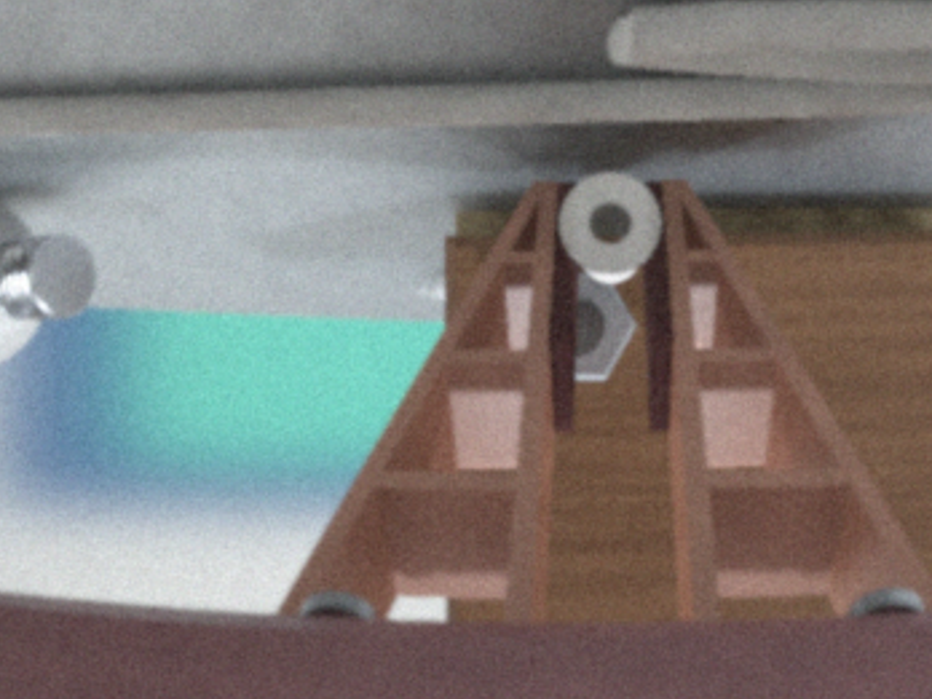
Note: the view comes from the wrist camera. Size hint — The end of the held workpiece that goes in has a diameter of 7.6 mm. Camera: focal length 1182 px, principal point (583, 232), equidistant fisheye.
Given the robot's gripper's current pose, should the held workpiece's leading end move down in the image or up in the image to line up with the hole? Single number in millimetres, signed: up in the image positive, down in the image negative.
-8.6
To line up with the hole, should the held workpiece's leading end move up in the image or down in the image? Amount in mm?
8.6 mm down
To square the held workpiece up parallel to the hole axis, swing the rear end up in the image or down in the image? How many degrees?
0 degrees
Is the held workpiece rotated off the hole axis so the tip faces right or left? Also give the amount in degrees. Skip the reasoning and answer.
0 degrees
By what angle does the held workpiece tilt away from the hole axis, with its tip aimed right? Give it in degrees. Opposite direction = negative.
0
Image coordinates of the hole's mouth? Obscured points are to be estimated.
(574, 325)
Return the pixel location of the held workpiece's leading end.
(610, 251)
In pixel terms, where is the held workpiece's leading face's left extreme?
(579, 251)
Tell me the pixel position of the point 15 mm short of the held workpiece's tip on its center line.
(610, 235)
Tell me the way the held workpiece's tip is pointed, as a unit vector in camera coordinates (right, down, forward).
[0.02, 0.13, 0.99]
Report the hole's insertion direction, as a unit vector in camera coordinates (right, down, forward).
[0.02, 0.13, 0.99]
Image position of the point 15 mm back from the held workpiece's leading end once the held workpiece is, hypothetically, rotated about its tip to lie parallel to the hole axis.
(610, 235)
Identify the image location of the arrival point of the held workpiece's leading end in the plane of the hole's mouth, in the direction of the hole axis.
(610, 259)
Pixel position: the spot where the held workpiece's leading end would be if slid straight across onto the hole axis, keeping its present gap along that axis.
(572, 321)
